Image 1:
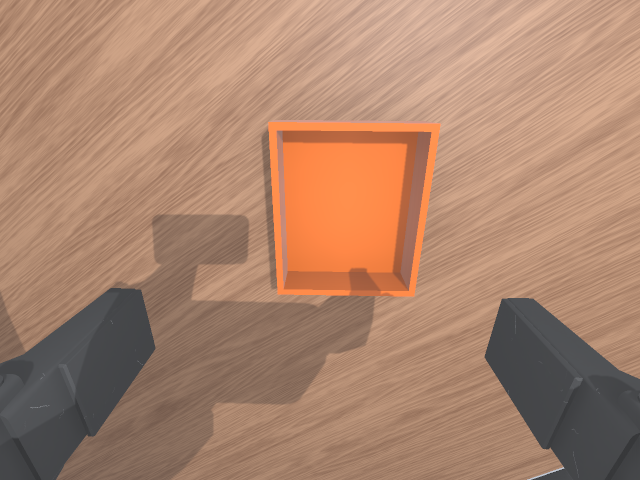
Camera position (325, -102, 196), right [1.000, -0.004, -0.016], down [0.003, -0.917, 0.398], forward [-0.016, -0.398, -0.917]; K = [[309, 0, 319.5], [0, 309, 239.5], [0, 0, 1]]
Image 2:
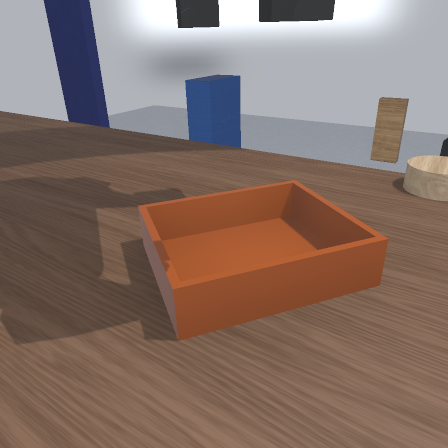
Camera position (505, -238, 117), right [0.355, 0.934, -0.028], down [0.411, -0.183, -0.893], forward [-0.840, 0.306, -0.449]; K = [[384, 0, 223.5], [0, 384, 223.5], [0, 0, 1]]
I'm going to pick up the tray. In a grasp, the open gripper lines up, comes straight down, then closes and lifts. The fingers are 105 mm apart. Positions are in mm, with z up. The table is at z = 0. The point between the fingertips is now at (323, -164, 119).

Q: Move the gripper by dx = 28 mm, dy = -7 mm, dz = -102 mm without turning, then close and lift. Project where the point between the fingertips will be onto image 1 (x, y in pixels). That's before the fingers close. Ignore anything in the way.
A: (367, 226)

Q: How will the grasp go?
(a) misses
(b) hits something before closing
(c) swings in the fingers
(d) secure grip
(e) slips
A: b
